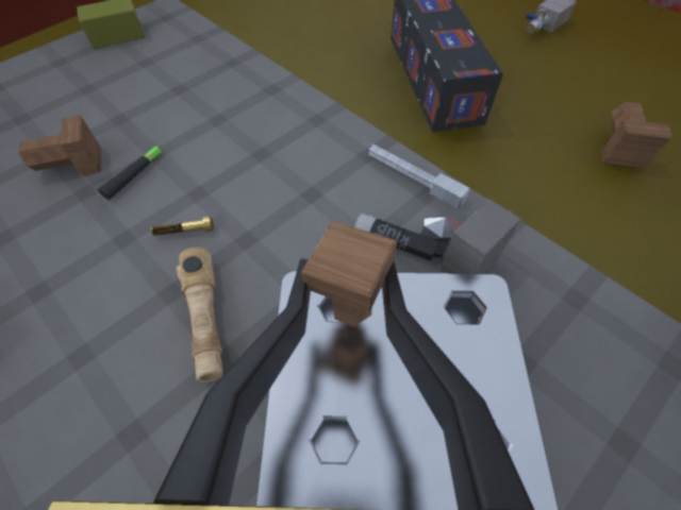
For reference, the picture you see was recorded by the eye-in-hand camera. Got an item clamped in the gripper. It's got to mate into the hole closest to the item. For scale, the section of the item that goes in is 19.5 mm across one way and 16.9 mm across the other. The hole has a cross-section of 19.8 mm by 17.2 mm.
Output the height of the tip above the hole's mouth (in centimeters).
1.5
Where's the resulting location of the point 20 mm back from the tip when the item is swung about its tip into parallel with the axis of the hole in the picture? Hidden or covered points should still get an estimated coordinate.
[352, 287]
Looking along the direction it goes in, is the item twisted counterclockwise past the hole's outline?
No.
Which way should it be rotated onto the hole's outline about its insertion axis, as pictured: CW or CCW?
CCW
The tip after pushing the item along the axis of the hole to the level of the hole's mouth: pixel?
[351, 323]
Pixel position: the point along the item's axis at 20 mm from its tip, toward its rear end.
[351, 285]
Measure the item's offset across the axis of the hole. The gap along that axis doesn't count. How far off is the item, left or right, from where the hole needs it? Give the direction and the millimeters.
7 mm right
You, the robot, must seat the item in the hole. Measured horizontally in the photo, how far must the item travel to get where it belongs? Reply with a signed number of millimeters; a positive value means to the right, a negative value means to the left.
-7 mm
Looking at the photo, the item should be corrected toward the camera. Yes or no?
No
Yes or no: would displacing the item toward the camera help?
No
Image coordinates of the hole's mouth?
[338, 304]
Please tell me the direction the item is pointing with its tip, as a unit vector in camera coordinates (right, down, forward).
[0.04, 0.56, 0.83]
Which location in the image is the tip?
[351, 308]
